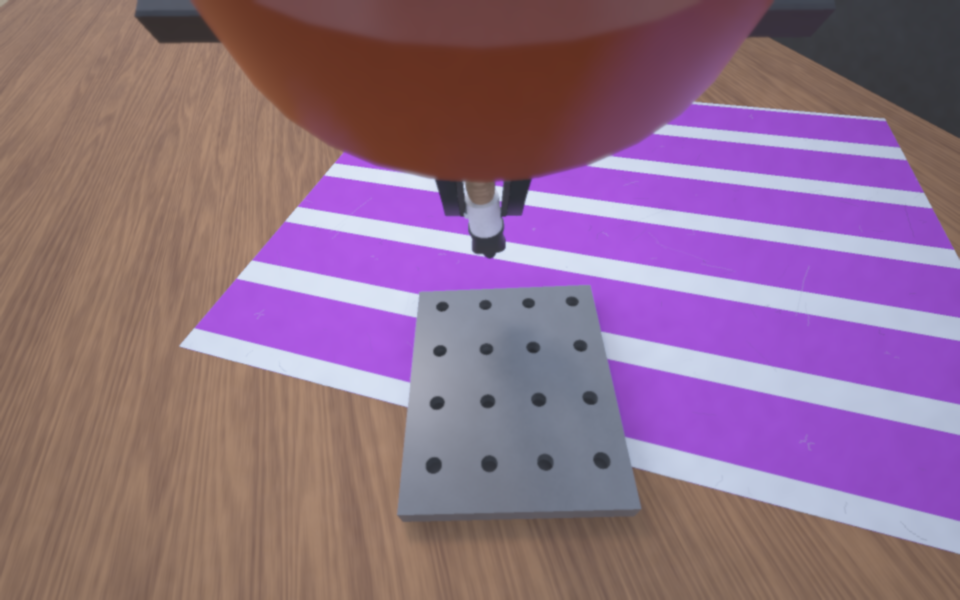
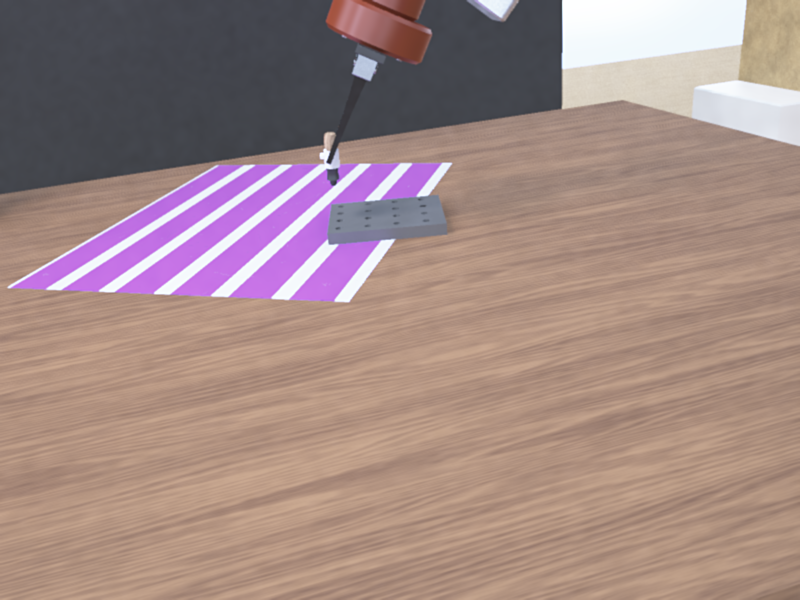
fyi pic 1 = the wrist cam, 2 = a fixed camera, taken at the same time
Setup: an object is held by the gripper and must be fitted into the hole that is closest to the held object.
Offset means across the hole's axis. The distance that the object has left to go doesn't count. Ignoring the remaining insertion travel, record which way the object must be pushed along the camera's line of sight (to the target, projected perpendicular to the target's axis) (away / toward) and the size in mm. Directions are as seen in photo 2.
Toward, 3.3 mm
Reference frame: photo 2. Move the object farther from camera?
No
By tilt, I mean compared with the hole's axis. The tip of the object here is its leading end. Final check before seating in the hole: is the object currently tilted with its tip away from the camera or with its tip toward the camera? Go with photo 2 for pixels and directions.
It is tilted with its tip 3.9° away from the camera.
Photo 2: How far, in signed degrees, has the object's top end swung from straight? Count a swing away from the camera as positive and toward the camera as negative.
-3.9°
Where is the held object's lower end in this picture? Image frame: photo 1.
(490, 255)
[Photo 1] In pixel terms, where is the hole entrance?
(485, 304)
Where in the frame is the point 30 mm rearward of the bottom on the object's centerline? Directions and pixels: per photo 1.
(481, 196)
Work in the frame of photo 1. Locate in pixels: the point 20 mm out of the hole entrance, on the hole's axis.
(483, 274)
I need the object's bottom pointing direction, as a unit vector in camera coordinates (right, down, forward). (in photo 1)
[0.11, 0.59, 0.80]
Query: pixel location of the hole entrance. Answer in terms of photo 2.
(339, 220)
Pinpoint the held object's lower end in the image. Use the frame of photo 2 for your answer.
(333, 185)
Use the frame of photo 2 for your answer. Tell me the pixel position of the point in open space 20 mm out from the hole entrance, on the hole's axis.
(337, 197)
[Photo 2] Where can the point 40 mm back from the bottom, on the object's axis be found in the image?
(330, 137)
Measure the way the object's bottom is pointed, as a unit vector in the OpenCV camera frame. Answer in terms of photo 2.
[0.03, 0.88, 0.48]
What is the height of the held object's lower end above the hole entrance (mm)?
29.5 mm
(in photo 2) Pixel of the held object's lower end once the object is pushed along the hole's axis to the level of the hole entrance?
(337, 219)
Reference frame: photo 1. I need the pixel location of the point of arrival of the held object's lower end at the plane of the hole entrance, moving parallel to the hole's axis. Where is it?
(492, 301)
